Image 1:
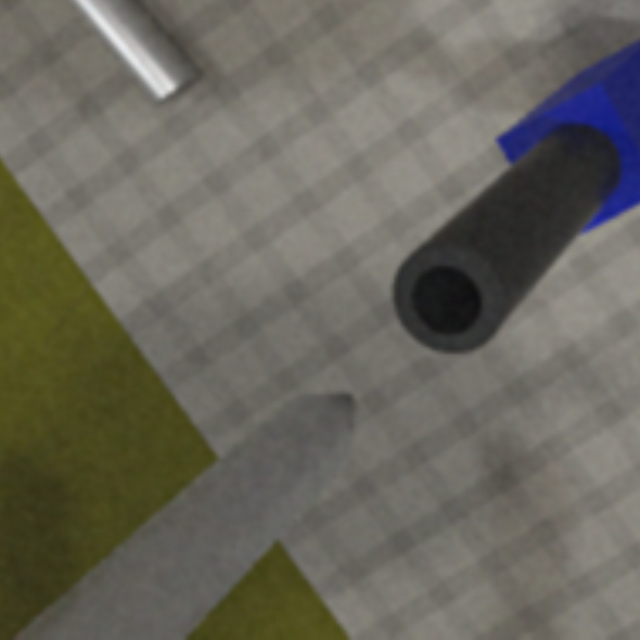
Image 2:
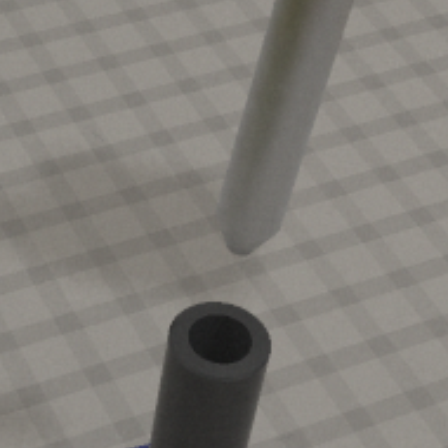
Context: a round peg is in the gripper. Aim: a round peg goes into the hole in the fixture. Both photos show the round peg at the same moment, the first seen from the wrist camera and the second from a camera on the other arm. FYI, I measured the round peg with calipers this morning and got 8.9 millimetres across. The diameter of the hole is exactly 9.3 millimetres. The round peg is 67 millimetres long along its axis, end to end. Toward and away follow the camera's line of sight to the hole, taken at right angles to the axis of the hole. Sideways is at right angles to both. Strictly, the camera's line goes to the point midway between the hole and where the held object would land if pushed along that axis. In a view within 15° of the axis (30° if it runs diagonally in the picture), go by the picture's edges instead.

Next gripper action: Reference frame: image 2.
Tilt the round peg's tail end 3.9 deg left and 6.3 deg to the near side, pivoting on its tip. Then guide it straight in.
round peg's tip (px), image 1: [341, 408]
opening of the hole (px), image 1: [446, 300]
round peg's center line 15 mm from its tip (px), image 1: [238, 507]
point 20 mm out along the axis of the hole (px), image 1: [337, 411]
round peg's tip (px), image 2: [239, 246]
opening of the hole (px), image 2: [220, 338]
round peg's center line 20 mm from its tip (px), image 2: [274, 129]
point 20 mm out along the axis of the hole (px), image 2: [240, 243]
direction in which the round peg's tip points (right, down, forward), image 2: [-0.14, 0.75, 0.64]
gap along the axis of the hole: 19.4 mm
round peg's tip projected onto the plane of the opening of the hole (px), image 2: [220, 339]
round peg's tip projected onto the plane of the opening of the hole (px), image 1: [446, 301]
